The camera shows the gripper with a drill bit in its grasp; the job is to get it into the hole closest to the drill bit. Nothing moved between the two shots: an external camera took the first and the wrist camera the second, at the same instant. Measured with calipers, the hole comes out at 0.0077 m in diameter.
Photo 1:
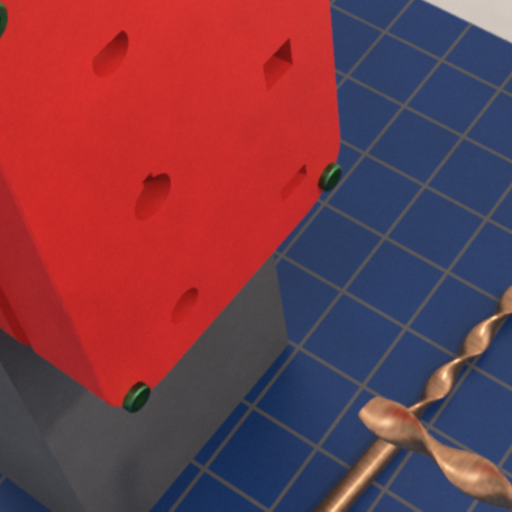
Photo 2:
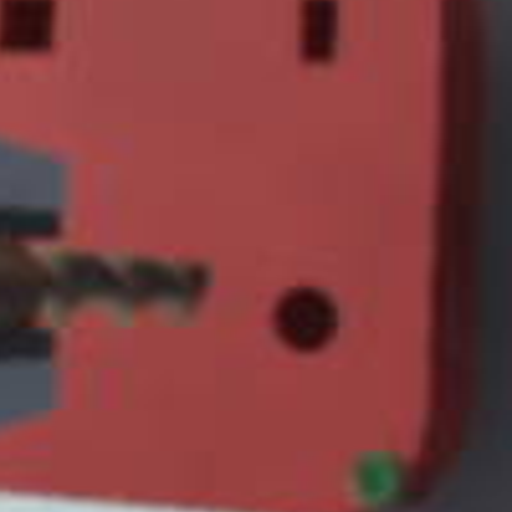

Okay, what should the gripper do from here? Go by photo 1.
Shift the drill bit 2.8 mm down in the image and 1.2 mm away from the camera. Then guide it straight in.
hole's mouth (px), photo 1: (184, 305)
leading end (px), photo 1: (368, 406)
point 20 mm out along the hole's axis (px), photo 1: (270, 361)
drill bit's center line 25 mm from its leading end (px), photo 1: (489, 485)
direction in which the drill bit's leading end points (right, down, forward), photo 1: [-0.81, -0.49, 0.33]
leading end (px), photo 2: (188, 293)
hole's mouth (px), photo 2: (305, 319)
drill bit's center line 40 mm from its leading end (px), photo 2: (49, 287)
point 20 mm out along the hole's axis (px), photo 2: (260, 318)
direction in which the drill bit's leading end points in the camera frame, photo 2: [0.34, 0.13, 0.93]
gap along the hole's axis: 40.3 mm
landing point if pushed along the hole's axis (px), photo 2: (288, 298)
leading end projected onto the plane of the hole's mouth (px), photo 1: (191, 291)

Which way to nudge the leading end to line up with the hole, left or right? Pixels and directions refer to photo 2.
right

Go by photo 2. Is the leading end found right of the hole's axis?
no
